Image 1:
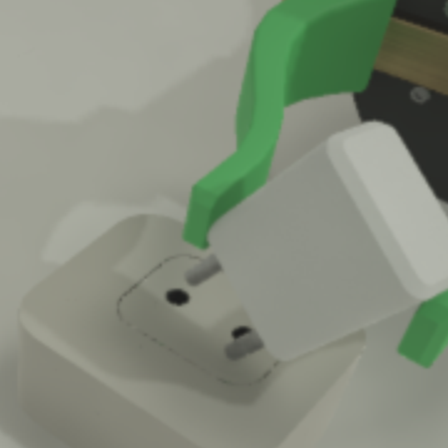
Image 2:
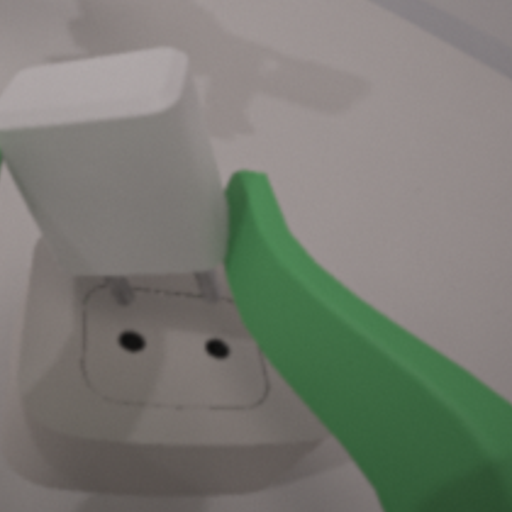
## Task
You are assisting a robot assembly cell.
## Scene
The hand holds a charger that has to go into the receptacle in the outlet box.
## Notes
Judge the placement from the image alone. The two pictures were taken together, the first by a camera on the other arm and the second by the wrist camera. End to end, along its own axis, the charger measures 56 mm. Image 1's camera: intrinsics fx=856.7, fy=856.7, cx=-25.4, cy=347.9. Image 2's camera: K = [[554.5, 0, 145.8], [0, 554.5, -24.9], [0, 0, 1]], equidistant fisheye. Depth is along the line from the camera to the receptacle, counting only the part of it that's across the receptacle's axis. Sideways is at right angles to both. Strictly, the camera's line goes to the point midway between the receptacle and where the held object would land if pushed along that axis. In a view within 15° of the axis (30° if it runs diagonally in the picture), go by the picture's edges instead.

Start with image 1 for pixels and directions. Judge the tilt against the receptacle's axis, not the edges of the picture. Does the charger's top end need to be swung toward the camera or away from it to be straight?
The top end needs to be swung away from the camera.

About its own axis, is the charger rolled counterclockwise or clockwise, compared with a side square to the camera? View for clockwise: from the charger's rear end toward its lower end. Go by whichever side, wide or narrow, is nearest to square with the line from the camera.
Clockwise

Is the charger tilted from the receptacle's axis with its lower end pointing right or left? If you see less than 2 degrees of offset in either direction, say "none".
Left

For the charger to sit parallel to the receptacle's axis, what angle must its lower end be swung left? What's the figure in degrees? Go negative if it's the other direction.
-28

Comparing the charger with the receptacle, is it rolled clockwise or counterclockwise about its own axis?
Clockwise

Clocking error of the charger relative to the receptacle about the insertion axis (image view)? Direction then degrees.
CW 14 deg

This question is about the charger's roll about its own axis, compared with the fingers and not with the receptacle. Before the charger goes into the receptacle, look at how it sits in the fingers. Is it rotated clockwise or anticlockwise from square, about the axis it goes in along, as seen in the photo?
It's rotated clockwise from square.

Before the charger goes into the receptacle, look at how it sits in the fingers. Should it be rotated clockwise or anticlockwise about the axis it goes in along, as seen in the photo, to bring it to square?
It should be rotated anticlockwise.

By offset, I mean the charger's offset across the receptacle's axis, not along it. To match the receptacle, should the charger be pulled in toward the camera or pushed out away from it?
Pushed out
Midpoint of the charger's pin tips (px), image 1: (211, 315)
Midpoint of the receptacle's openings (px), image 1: (210, 315)
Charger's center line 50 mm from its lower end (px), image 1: (380, 218)
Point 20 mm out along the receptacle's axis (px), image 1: (226, 252)
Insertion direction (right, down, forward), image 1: [0.02, 0.67, 0.74]
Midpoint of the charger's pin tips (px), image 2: (168, 298)
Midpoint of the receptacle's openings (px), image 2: (175, 345)
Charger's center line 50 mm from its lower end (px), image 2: (93, 110)
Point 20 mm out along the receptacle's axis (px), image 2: (208, 289)
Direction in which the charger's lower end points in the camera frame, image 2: [0.26, 0.92, 0.31]
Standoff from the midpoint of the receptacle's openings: 7.6 mm
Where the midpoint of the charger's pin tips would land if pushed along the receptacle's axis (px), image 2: (158, 319)
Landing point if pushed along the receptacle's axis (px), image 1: (205, 338)
